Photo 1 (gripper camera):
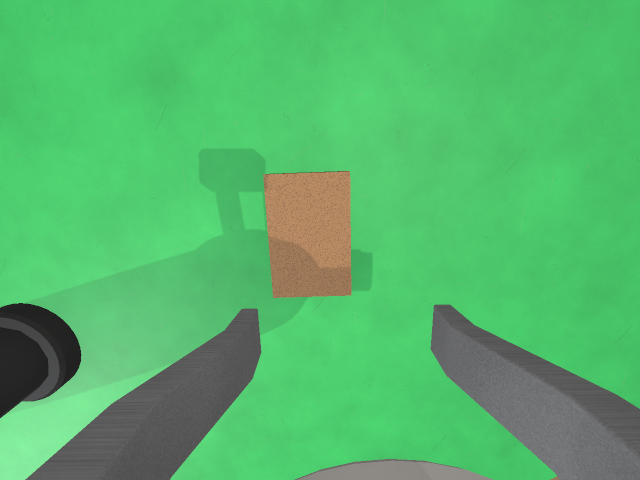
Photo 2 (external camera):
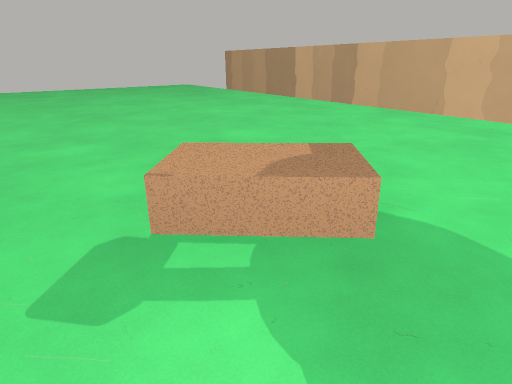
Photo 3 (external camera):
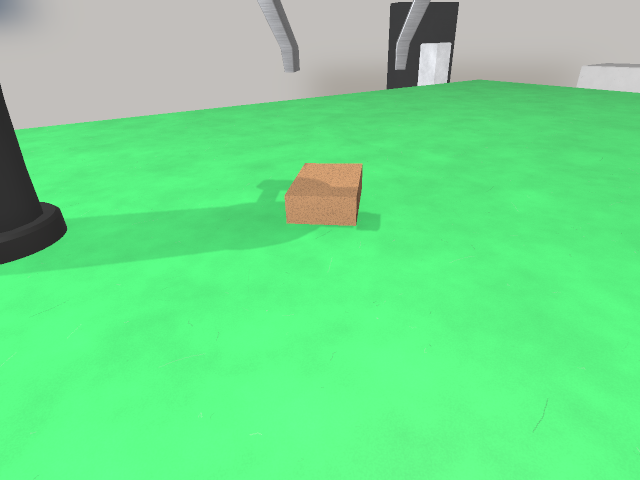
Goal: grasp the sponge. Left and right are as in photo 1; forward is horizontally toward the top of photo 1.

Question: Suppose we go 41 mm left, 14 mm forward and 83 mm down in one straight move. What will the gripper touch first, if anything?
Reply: Nothing
